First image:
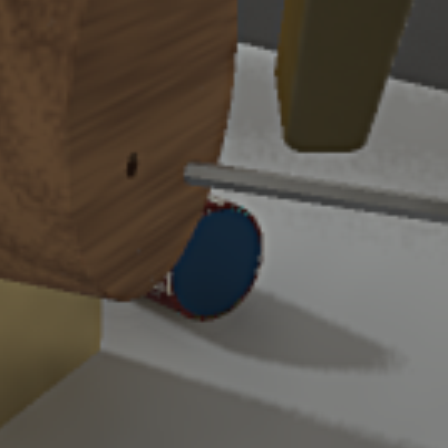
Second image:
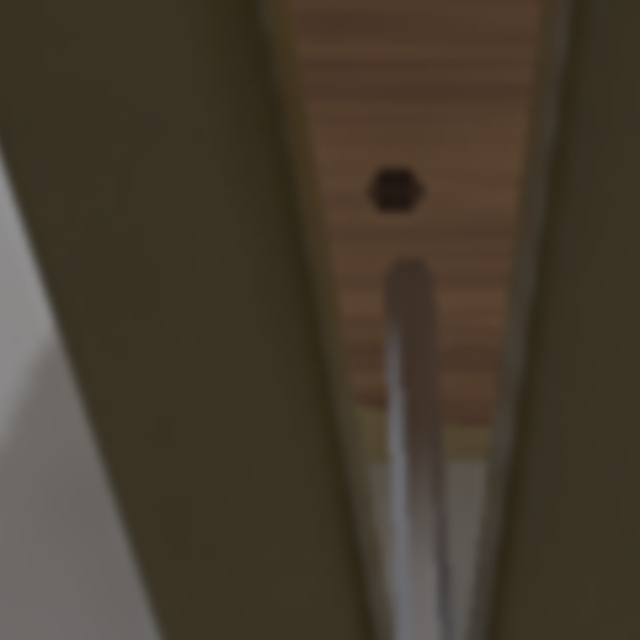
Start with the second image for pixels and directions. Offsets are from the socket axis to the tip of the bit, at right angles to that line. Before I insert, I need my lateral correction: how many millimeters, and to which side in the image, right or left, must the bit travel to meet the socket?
0.8 mm, left
